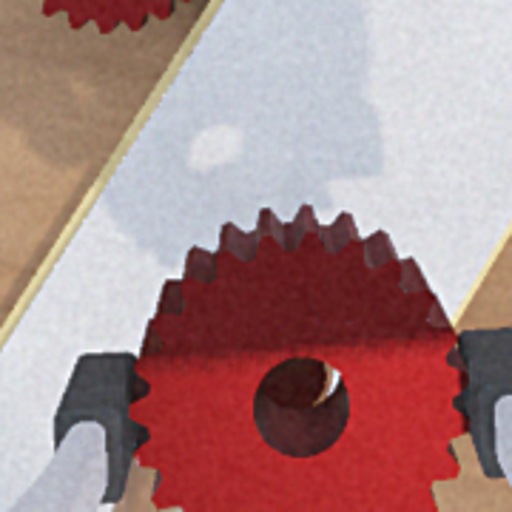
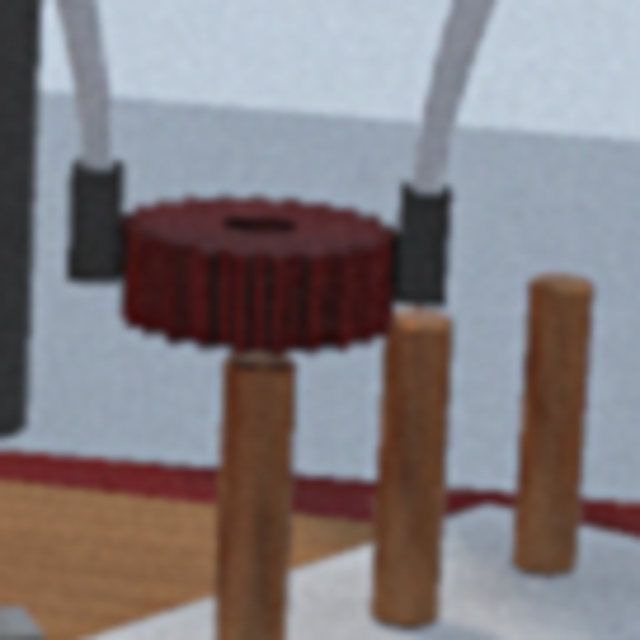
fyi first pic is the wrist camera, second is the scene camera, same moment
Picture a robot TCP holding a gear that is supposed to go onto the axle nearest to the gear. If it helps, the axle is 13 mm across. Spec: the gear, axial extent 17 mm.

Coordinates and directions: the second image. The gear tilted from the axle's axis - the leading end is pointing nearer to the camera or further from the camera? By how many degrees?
further, 2°
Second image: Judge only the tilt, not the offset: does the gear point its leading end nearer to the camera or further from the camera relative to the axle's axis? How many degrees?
further, 2°
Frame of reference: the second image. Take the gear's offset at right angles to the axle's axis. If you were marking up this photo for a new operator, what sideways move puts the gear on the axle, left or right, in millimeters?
Right, 0.7 mm
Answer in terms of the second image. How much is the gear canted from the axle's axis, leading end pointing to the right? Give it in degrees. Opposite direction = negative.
0
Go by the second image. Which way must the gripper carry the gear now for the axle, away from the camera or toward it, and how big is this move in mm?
Away from the camera, 4.7 mm.
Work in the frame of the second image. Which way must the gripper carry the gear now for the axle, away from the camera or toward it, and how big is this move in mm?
Away from the camera, 4.7 mm.
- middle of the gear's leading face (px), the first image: [297, 363]
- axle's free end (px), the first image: [292, 377]
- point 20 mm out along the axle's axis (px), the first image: [296, 435]
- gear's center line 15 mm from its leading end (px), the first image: [301, 402]
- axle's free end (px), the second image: [260, 356]
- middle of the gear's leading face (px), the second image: [257, 321]
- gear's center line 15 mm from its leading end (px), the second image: [259, 234]
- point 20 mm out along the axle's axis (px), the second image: [264, 240]
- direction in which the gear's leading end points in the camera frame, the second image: [-0.07, 0.92, 0.38]
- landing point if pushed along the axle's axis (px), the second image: [255, 362]
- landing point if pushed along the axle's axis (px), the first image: [295, 345]
